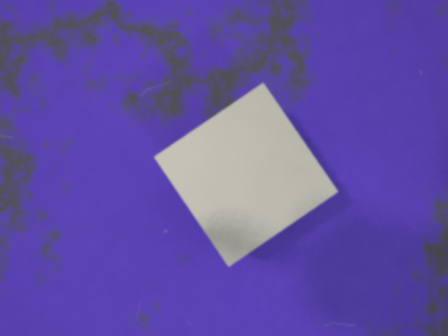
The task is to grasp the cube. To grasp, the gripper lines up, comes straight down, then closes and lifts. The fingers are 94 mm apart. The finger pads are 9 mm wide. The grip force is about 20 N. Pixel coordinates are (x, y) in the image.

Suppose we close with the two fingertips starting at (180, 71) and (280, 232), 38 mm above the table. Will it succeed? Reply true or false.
true
